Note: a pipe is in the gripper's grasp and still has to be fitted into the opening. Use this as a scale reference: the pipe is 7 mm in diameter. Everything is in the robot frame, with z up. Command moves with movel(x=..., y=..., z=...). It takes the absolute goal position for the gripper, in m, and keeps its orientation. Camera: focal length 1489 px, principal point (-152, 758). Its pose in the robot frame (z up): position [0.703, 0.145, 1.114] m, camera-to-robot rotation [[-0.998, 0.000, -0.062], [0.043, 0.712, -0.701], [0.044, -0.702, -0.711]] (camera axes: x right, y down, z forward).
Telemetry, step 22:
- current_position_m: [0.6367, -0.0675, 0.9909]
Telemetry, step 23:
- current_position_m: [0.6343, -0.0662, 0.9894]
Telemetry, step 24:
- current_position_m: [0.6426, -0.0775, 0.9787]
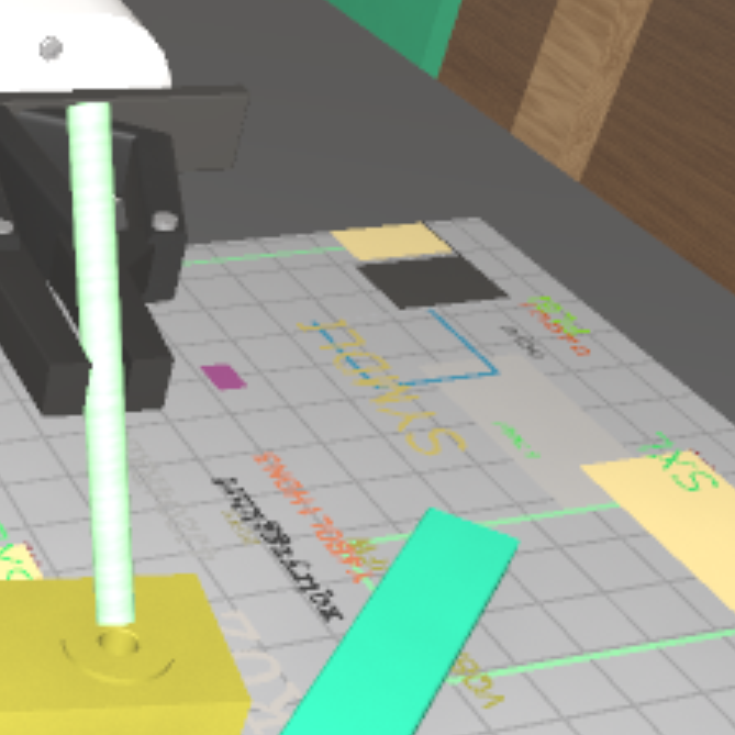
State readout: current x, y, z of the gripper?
[0.6426, -0.0775, 0.9787]
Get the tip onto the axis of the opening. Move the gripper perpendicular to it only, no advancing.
movel(x=0.6410, y=-0.0783, z=0.9787)
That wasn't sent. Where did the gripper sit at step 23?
[0.6343, -0.0662, 0.9894]
